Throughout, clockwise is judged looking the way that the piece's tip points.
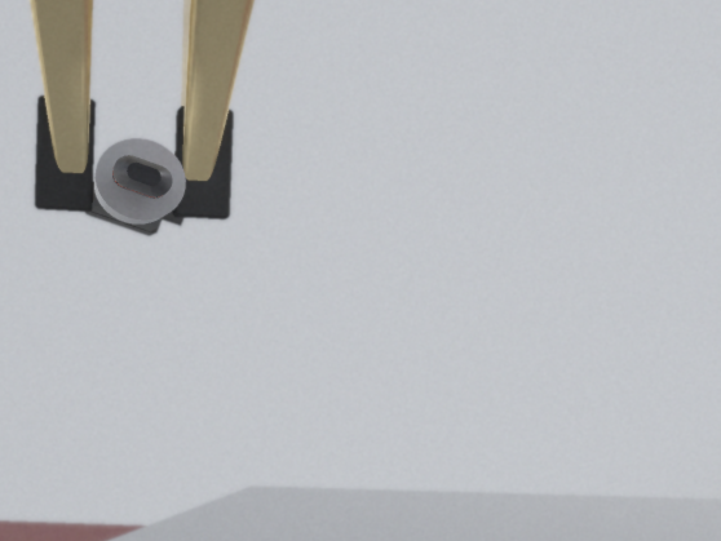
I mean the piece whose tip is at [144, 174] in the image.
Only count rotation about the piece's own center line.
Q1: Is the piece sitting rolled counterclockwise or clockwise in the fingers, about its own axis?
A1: Counterclockwise
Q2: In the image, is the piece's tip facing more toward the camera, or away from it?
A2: Toward
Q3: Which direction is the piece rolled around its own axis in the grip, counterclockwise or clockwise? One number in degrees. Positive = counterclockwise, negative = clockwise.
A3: 17
